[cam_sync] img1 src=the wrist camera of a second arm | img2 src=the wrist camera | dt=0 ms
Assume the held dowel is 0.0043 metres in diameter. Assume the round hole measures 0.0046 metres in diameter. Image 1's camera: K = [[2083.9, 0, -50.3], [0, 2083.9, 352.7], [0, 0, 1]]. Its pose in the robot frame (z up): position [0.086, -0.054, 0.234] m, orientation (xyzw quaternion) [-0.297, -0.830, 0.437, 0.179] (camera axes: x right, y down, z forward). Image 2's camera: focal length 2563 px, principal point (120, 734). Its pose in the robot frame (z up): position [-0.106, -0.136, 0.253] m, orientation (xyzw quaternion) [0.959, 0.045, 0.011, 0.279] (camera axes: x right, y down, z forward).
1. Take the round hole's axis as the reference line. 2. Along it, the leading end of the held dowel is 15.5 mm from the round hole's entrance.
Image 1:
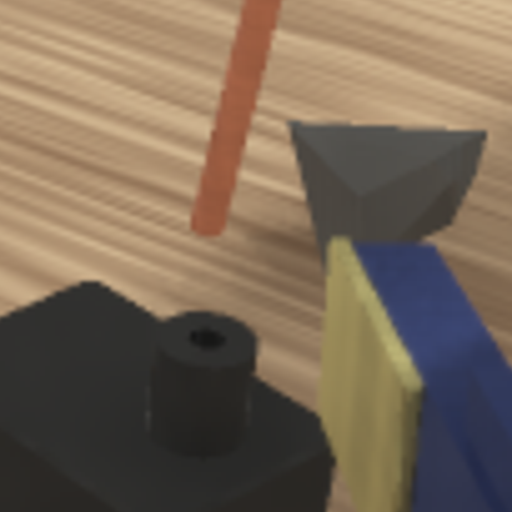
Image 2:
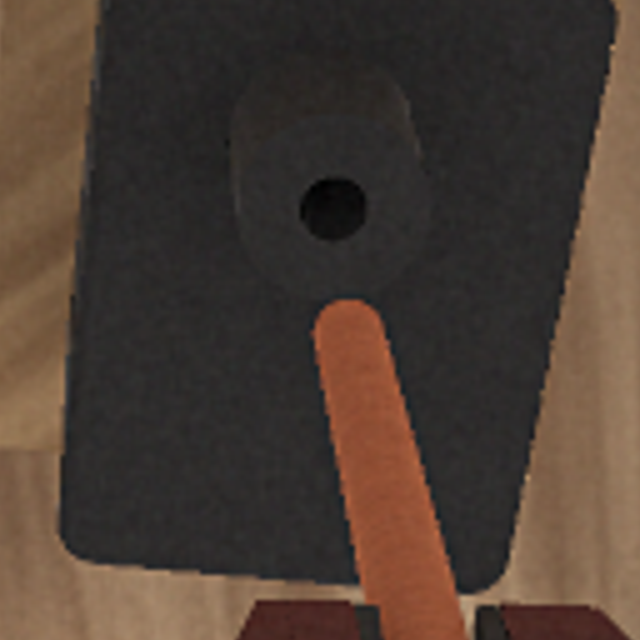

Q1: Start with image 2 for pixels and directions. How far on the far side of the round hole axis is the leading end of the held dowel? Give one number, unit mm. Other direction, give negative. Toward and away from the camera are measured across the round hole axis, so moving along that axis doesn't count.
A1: +2.1
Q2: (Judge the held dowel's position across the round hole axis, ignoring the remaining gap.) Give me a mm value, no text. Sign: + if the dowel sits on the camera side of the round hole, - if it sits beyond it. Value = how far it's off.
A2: -2.1
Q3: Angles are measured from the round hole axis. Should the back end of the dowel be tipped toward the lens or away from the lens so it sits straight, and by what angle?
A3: Away from the lens, 7°
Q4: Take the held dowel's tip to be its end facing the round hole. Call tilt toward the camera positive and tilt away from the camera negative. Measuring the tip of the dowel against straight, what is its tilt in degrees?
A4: -7°
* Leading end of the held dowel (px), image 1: (206, 227)
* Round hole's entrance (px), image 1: (207, 338)
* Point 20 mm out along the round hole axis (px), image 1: (224, 201)
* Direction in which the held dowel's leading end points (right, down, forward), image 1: [-0.13, 0.78, 0.61]
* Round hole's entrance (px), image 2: (334, 209)
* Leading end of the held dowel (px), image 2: (348, 333)
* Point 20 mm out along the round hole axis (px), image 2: (356, 329)
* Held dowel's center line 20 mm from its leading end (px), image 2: (372, 438)
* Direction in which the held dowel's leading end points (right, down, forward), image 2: [0.01, -0.43, 0.90]
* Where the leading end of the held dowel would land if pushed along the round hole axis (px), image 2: (331, 240)
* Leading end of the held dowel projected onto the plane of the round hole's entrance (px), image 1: (193, 331)
